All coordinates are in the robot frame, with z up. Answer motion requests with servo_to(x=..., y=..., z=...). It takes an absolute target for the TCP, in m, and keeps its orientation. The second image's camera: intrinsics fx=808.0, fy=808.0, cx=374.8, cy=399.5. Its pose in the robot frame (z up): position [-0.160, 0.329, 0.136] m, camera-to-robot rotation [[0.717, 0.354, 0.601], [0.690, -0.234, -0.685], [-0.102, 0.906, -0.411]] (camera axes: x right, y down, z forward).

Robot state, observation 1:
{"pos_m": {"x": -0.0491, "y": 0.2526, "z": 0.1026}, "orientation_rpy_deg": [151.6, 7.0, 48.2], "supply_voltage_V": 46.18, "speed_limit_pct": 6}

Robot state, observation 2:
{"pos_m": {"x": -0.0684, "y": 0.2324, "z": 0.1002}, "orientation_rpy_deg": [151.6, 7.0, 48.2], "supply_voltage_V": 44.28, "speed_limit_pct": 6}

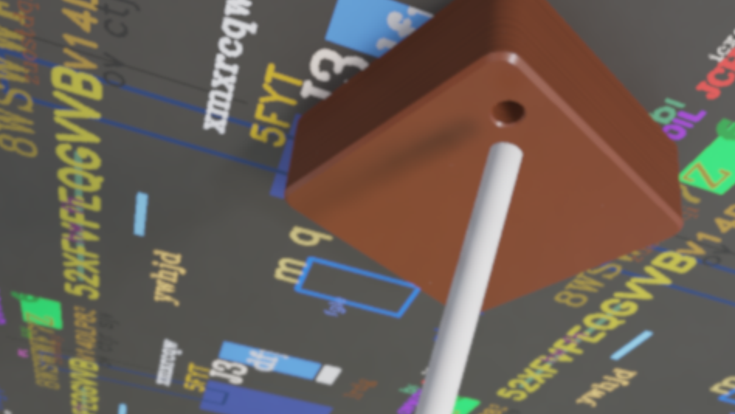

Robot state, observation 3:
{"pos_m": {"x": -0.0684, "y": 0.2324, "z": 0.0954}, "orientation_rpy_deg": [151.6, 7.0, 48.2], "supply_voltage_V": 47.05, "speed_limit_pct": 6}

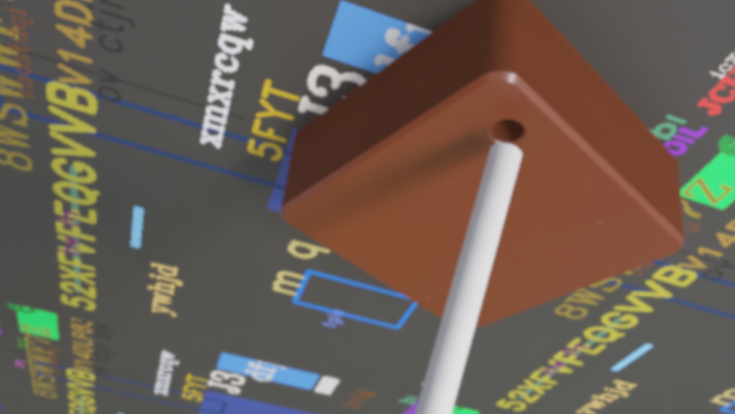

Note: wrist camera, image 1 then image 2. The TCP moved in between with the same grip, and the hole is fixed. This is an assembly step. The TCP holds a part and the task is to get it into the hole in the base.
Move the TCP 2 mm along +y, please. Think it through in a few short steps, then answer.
Now at {"x": -0.0684, "y": 0.2324, "z": 0.0954}
Move by {"x": 0.0000, "y": 0.0020, "z": 0.0000}
x: -0.0684 + 0.0000 = -0.0684
y: 0.2324 + 0.0020 = 0.2344
z: 0.0954 + 0.0000 = 0.0954
Final answer: servo_to(x=-0.0684, y=0.2344, z=0.0954)
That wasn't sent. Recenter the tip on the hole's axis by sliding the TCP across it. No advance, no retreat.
servo_to(x=-0.0679, y=0.2320, z=0.0954)
